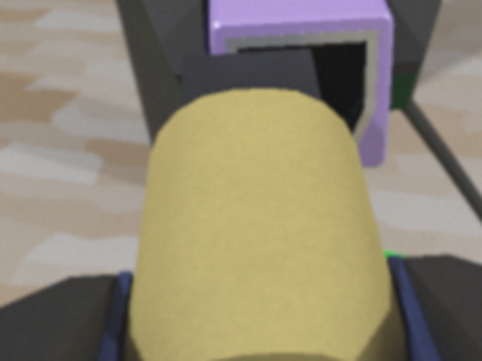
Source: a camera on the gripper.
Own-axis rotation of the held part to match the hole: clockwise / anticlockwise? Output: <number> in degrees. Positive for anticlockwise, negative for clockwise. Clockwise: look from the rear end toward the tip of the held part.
0

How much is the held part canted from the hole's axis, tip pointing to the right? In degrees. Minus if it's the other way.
0

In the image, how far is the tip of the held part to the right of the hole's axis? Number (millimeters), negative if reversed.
-6

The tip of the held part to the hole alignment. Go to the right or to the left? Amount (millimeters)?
Right, 6 mm

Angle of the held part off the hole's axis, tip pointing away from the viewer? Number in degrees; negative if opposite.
0

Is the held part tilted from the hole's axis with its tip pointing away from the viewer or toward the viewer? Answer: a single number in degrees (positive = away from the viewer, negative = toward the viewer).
0

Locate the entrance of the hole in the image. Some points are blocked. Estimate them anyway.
(303, 100)

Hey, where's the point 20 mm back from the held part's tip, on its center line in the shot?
(256, 203)

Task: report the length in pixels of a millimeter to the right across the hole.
9.4

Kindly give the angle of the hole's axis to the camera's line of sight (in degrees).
25°

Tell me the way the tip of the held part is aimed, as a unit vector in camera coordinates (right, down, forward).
[-0.05, -0.67, 0.74]

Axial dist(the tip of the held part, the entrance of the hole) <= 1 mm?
Yes

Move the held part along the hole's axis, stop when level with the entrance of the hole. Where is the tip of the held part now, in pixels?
(250, 104)

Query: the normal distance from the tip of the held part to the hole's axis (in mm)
6 mm
